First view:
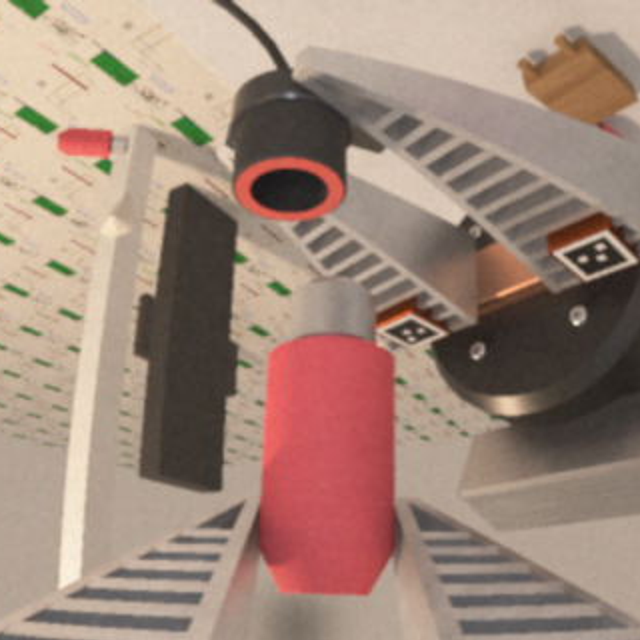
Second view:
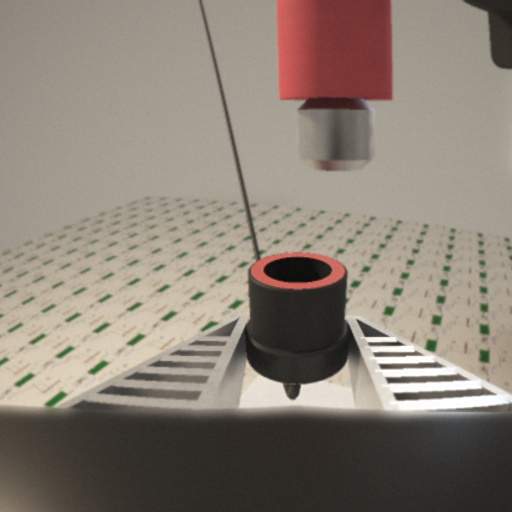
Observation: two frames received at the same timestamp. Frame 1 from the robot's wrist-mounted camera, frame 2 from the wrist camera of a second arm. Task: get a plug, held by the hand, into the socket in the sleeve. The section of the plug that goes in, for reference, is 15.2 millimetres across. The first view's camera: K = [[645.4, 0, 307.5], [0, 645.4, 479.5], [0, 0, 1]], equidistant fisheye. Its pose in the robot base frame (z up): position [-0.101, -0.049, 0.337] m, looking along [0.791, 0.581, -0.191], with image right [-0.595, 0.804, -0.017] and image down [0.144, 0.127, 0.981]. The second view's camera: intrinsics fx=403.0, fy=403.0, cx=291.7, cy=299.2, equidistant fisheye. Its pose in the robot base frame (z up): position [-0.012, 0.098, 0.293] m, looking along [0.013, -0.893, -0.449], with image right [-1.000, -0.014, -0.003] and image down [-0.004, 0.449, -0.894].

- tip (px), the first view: (333, 289)
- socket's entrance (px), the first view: (289, 191)
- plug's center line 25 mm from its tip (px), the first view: (329, 422)
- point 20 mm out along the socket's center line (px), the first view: (286, 276)
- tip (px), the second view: (336, 167)
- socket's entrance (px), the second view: (297, 269)
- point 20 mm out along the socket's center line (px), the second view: (297, 183)
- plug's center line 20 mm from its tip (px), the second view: (335, 69)
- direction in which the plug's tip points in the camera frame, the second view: [0.02, 0.90, 0.44]
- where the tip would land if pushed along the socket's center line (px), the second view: (332, 278)
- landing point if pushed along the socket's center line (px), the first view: (333, 182)
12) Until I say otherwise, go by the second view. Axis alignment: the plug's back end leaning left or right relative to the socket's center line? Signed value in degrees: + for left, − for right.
1
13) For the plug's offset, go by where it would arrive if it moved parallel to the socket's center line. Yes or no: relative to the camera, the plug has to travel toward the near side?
No
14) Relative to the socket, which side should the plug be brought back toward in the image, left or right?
Left
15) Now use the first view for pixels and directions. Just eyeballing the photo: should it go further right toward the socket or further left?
It should go further left.
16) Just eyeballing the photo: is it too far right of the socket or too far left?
It's too far right.
